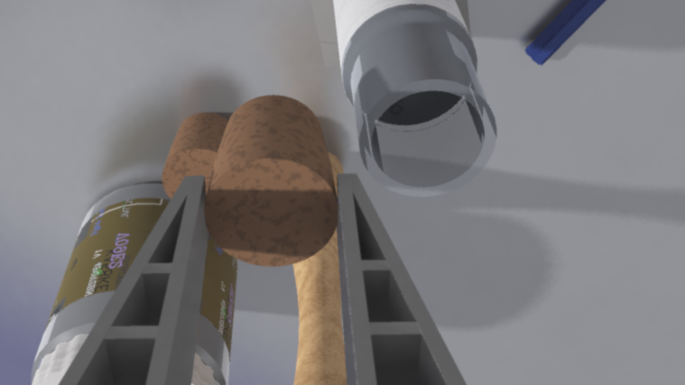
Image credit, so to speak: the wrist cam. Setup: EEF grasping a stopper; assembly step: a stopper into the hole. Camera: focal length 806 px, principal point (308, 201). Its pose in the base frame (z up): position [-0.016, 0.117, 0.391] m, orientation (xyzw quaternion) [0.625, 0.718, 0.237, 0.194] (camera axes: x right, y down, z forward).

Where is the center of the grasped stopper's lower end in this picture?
(274, 137)
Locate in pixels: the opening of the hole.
(427, 140)
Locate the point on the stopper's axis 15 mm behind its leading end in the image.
(272, 177)
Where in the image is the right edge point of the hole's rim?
(484, 134)
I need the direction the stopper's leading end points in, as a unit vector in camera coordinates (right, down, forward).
[-0.02, -0.58, 0.81]
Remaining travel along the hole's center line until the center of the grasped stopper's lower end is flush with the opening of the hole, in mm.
1.6 mm
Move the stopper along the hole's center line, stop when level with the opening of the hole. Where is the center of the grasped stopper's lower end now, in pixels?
(274, 134)
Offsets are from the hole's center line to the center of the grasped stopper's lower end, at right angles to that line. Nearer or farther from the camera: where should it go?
farther
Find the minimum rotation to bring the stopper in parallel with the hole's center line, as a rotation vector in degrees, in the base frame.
[0, 0, 0]
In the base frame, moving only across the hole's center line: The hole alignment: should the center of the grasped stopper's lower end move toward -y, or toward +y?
+y
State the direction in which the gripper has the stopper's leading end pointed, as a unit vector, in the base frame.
[0.00, 0.00, -1.00]
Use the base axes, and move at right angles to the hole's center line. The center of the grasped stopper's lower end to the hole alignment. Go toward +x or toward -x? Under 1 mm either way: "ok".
-x
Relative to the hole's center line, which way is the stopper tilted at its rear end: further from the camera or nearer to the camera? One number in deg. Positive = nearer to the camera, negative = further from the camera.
0.0
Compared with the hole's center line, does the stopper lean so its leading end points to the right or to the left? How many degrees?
0.0 degrees
